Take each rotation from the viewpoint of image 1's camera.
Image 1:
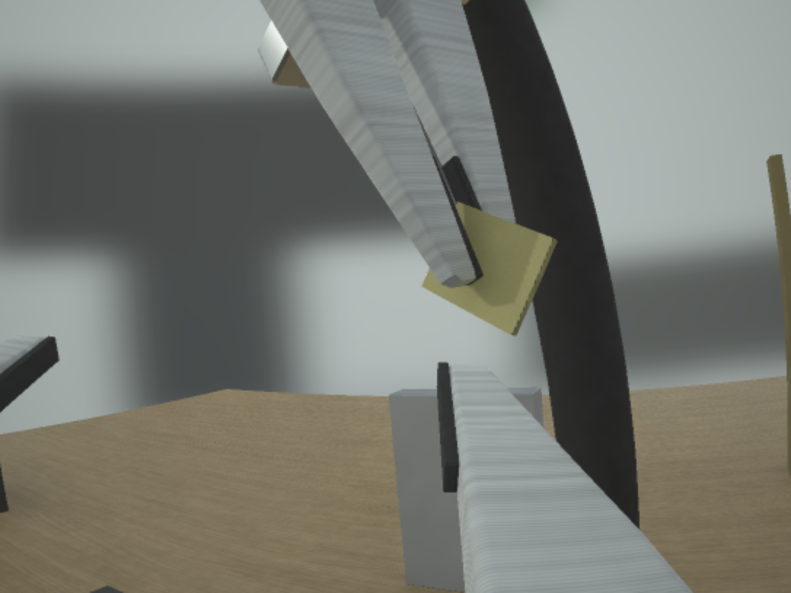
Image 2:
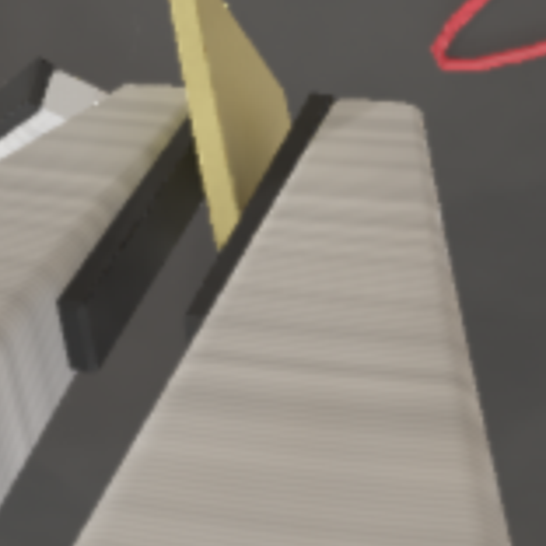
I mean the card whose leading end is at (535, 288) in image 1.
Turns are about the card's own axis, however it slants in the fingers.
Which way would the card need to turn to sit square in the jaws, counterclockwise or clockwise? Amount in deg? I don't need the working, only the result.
20° counterclockwise
